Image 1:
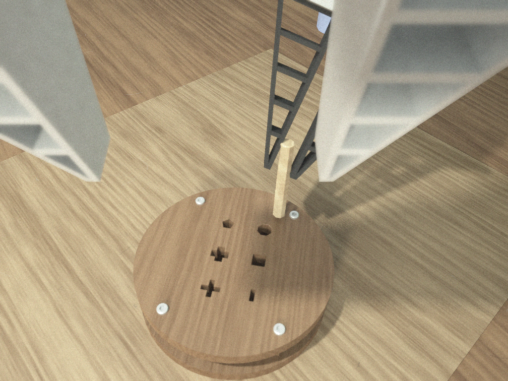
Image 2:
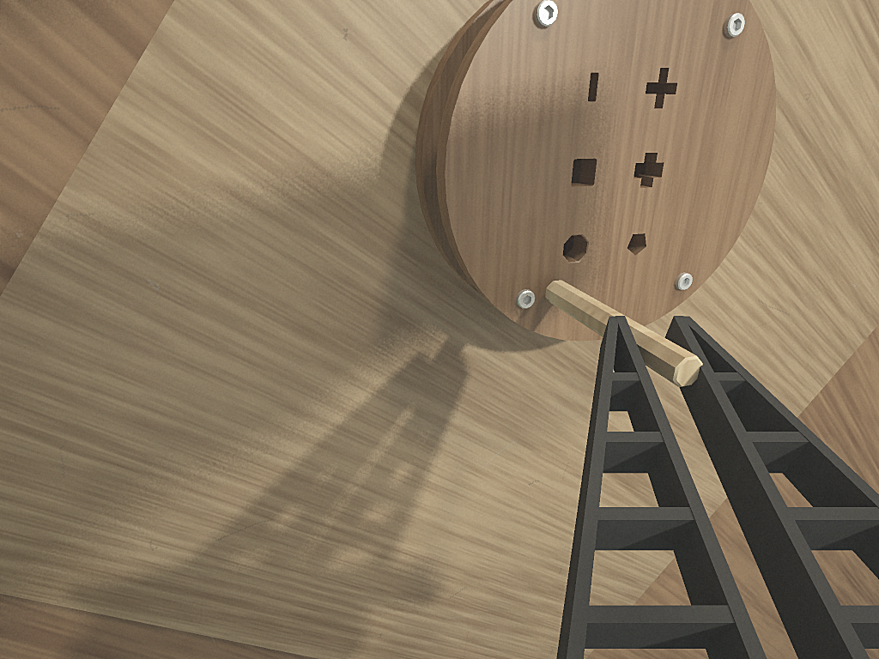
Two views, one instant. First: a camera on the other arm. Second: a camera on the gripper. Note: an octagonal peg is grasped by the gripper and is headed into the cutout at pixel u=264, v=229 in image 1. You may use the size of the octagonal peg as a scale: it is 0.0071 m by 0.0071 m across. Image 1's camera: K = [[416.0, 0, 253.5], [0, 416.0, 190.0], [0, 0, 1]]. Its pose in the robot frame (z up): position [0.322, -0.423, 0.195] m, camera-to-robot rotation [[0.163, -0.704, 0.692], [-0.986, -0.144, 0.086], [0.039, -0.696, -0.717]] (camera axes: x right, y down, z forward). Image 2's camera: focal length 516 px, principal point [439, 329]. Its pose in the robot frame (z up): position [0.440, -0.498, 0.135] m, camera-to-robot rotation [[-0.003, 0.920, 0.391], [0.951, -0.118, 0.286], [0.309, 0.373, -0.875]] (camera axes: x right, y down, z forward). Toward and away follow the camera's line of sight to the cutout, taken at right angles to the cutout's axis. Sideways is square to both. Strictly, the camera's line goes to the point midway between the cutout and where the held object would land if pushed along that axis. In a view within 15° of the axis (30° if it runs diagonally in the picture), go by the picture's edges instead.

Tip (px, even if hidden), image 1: [278, 213]
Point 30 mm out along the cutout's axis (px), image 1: [267, 195]
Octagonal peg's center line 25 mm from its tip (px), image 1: [282, 185]
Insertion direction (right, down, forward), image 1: [-0.04, 0.70, 0.72]
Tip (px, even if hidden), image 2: [555, 291]
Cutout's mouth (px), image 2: [575, 248]
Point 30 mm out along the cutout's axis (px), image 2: [639, 276]
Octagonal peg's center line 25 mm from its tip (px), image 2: [602, 320]
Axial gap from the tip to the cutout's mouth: 2.0 mm
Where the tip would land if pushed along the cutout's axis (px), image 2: [552, 289]
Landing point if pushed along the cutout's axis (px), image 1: [278, 216]
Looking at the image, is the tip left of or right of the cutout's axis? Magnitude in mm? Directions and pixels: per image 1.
7.5 mm right
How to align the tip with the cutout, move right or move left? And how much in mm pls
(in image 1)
7.5 mm left
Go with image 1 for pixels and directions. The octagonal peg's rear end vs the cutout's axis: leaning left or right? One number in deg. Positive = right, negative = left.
0
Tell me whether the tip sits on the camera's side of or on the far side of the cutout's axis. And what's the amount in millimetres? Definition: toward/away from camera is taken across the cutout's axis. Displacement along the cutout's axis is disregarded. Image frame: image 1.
11.9 mm to the far side
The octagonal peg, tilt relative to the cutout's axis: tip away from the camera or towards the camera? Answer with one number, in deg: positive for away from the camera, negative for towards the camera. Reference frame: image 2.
0
